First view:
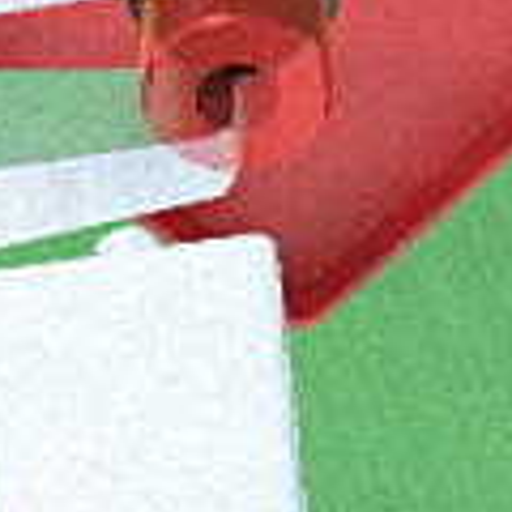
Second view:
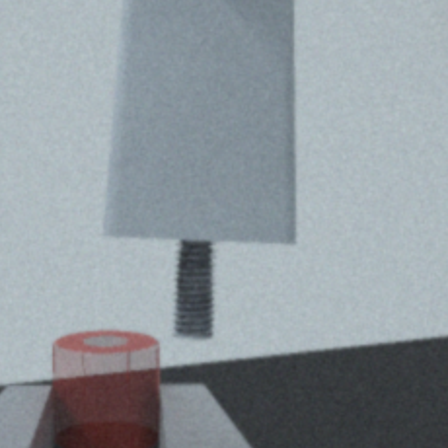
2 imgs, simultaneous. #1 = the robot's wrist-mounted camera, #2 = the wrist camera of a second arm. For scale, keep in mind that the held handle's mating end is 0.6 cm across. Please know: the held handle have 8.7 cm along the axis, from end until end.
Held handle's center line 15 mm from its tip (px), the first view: [139, 373]
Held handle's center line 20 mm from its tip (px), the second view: [198, 193]
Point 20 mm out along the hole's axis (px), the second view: [104, 210]
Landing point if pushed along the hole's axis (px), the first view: [129, 228]
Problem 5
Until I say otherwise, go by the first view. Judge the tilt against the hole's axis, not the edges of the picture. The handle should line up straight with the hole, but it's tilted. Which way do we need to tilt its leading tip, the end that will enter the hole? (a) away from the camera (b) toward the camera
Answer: a
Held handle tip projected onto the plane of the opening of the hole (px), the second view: [192, 359]
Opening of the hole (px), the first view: [237, 98]
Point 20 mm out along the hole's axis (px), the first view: [242, 250]
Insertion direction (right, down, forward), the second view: [0.01, 1.00, 0.09]
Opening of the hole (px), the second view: [106, 341]
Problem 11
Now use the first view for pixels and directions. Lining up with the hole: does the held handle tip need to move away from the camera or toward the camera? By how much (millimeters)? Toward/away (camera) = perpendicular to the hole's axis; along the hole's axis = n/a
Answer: 14.2 mm toward
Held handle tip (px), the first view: [128, 252]
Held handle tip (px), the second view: [192, 336]
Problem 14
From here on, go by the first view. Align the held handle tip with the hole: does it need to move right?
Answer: Yes
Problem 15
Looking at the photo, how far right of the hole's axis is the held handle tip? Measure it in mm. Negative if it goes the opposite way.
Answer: -9.3
